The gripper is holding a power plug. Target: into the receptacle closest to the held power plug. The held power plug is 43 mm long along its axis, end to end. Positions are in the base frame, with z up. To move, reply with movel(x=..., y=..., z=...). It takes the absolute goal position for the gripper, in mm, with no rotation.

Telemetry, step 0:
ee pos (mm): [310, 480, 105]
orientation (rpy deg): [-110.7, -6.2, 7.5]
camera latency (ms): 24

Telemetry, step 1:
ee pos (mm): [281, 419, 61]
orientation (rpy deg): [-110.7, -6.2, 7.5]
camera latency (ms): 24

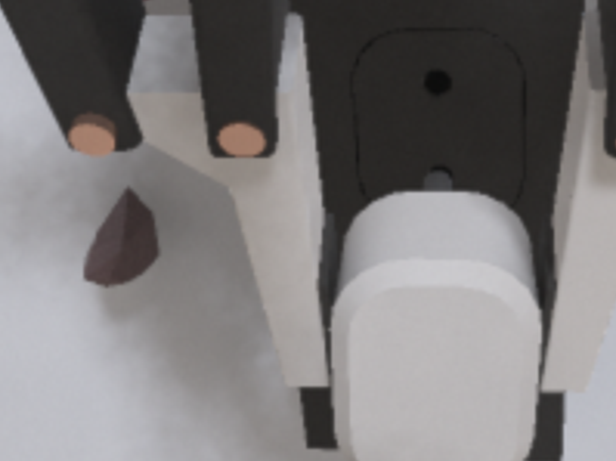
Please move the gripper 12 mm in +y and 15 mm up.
movel(x=281, y=431, z=76)

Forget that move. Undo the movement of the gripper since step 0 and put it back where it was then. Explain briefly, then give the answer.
Now at [281, 419, 61]
Move by [29, 61, 44]
x: 281 + 29 = 310
y: 419 + 61 = 480
z: 61 + 44 = 105
Answer: movel(x=310, y=480, z=105)
